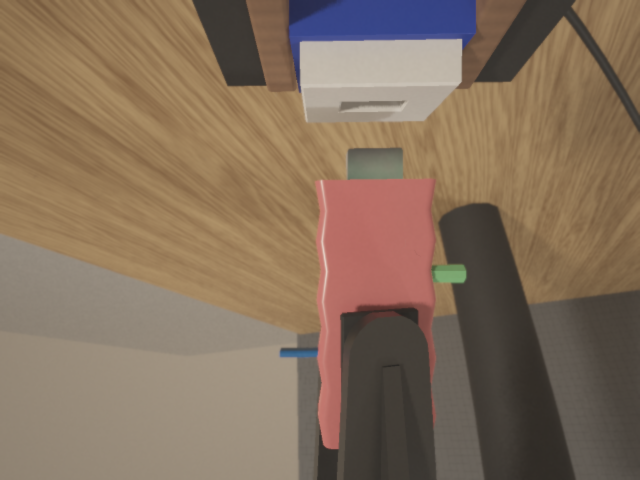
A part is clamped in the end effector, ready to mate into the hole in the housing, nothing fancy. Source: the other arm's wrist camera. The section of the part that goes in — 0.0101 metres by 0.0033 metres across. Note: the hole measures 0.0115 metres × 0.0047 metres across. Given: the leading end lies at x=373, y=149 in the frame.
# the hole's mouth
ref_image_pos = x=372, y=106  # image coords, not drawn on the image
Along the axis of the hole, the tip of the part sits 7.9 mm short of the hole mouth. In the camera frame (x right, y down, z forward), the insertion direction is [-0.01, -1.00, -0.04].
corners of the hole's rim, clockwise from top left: x=341, y=102, x=406, y=101, x=400, y=110, x=340, y=111
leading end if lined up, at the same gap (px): x=372, y=149
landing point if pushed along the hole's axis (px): x=373, y=106
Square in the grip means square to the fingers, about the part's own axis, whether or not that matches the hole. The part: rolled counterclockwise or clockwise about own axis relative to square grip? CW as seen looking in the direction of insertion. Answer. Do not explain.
counterclockwise
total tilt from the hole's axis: 0°
